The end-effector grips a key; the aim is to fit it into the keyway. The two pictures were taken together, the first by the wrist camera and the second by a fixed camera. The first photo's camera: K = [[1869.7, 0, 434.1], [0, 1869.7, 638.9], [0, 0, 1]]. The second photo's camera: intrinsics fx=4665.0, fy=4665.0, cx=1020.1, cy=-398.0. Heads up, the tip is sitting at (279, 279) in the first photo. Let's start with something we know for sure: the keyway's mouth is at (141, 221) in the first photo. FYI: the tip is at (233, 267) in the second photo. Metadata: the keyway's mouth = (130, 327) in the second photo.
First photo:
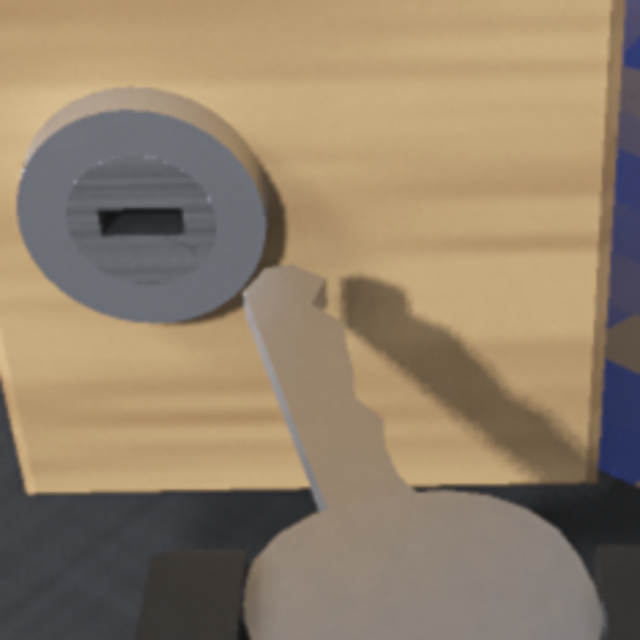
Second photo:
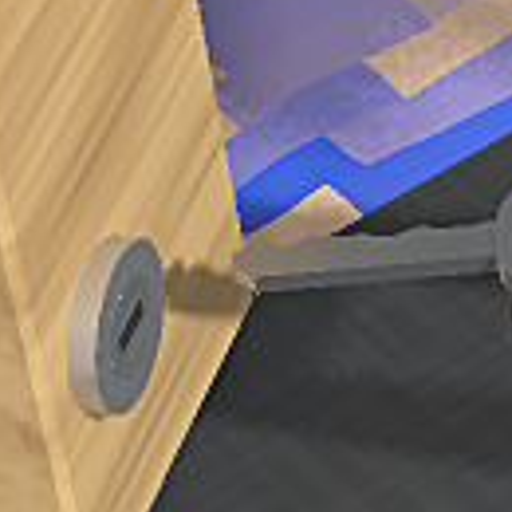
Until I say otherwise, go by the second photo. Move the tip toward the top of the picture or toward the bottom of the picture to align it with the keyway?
Down
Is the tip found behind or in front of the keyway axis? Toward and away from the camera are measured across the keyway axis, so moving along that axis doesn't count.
Behind
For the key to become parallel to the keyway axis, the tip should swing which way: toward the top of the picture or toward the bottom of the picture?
Up
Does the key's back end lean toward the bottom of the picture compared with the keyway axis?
No
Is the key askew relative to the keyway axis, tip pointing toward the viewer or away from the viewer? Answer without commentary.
Toward
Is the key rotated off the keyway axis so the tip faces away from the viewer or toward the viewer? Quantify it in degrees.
Toward, 9.7°
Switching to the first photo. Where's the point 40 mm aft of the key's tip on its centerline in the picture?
(401, 573)
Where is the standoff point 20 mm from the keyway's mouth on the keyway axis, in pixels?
(117, 355)
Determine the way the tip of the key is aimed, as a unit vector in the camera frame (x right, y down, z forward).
[-0.27, -0.66, 0.70]
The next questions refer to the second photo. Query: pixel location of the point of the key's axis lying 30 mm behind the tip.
(469, 246)
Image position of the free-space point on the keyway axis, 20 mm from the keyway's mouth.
(281, 346)
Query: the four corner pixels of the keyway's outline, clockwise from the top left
(139, 297), (143, 314), (121, 356), (117, 340)
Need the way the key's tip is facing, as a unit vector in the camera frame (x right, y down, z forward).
[-1.00, 0.09, -0.01]
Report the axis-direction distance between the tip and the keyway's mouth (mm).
9.0 mm
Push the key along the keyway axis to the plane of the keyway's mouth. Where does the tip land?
(167, 259)
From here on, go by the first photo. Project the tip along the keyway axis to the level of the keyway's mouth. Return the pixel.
(284, 222)
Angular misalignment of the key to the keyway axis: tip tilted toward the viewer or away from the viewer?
Away
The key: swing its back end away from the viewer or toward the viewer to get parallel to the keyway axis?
Away
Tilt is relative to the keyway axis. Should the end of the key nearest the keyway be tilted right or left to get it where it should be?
right
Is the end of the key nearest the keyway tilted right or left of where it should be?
left
